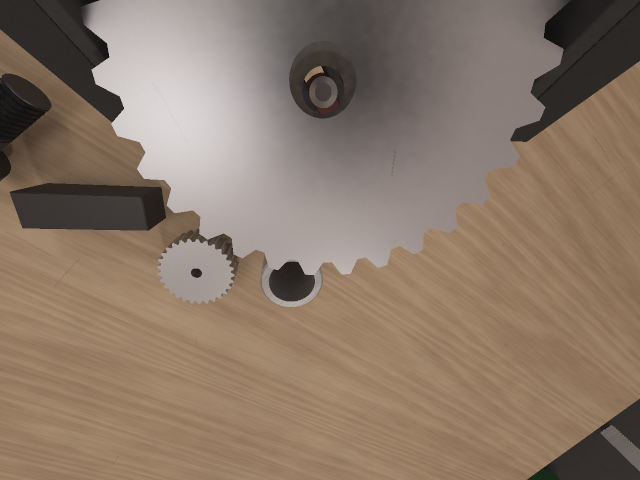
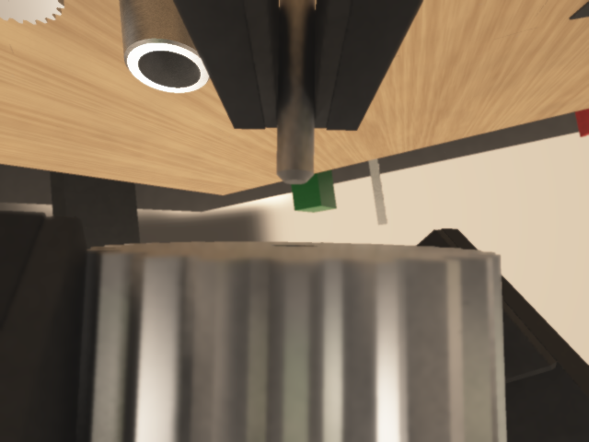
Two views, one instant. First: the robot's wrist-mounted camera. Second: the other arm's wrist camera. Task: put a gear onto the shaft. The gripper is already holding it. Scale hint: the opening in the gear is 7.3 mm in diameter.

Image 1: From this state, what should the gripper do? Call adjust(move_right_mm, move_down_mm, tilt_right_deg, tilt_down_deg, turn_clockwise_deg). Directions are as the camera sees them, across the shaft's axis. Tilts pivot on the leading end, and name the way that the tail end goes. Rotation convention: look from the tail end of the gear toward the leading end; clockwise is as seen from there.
adjust(0.0, -0.1, 0, 0, 0)
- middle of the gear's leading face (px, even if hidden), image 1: (323, 90)
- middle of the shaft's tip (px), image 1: (323, 92)
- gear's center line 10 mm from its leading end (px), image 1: (323, 87)
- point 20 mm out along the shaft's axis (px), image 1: (322, 85)
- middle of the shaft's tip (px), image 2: (295, 182)
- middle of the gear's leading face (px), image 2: (293, 245)
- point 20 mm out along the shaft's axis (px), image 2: (293, 312)
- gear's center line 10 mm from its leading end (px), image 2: (292, 311)
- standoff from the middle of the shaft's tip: 9.9 mm
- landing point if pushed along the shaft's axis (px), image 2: (294, 182)
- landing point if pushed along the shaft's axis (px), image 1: (323, 93)
